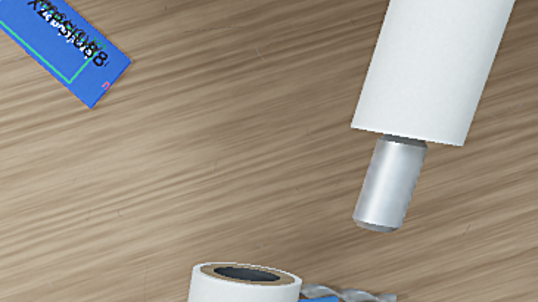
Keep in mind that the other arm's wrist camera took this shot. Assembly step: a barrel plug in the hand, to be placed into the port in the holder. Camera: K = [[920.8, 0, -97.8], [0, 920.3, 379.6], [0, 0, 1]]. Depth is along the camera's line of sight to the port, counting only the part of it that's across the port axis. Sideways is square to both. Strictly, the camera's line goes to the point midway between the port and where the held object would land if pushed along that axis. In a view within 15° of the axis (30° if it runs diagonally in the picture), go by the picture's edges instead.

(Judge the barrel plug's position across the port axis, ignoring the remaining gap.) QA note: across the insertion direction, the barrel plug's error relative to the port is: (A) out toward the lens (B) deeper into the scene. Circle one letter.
B
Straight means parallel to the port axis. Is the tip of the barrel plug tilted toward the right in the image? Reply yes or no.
no
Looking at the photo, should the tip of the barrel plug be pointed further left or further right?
It should be pointed further right.
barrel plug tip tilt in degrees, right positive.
-6
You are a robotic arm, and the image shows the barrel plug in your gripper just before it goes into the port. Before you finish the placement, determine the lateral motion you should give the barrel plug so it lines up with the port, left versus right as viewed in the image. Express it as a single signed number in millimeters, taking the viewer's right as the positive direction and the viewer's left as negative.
-11.2 mm
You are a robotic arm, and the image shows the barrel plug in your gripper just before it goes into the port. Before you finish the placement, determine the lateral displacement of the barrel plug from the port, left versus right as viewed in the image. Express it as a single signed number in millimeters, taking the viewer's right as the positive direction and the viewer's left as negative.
+11.2 mm
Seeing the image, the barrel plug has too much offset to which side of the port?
The right
